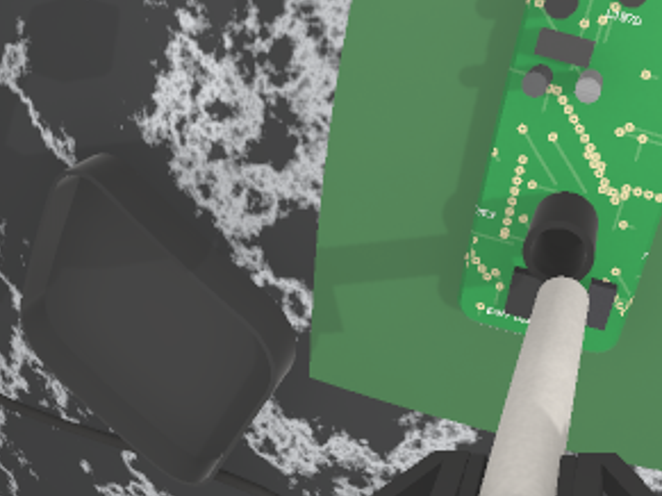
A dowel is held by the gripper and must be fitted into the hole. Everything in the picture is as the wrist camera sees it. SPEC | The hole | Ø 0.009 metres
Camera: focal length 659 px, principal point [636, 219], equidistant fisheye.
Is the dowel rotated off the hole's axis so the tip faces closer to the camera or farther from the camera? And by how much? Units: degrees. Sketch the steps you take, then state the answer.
If it were straight, the dowel would be seen about 30° from end-on
It's seen about 31° from end-on
Its tail end leans 31 - 30 = 1° farther from the camera, so its tip points closer to the camera
Answer: Closer, 1°
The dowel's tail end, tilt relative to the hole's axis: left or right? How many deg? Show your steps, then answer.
Tip at [563, 299]
30 mm back along its center line: [535, 421]
If it were straight, that would be at [542, 419]
The difference has a component of 6.2 px left
At about 8.16 px/mm, that's 6.2 / 8.16 = 0.8 mm
Its tail end leans asin(0.8 / 30) = 2° that way, so its tip points right
Answer: Left, 2°
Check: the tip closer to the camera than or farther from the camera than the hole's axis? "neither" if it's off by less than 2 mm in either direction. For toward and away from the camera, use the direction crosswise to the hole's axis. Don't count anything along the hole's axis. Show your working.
Tip at [563, 299], hole at [558, 254]
Gap along the axis ≈ 2.7 mm
Pushed straight in, it lands at [564, 291]
Its miss has a component of 35.8 px farther from the camera
Scale that way ≈ 5.44 px/mm
Offset = 35.8 / 5.44 = 6.6 mm
Answer: Farther
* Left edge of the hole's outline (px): [530, 248]
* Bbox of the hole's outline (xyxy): [530, 228, 586, 278]
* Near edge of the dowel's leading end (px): [567, 277]
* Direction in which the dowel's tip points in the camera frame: [0.02, -0.39, 0.92]
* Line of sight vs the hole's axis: 26°
